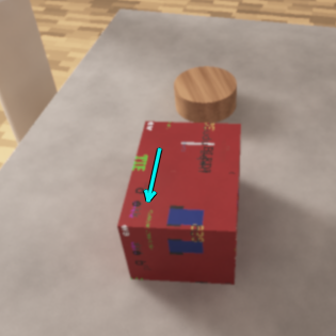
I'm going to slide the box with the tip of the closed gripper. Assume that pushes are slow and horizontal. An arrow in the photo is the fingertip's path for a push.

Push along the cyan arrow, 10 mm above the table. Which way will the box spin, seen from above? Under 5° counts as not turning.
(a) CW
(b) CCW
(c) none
b

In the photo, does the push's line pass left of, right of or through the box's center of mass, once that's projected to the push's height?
Left of it

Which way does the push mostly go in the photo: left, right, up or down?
down
